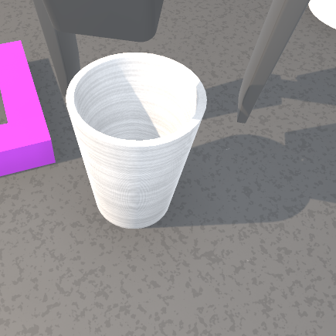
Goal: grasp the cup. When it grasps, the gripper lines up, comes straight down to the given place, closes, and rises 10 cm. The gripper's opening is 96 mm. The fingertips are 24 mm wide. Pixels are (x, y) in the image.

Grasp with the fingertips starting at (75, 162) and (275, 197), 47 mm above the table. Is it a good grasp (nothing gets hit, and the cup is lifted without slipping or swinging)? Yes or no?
No
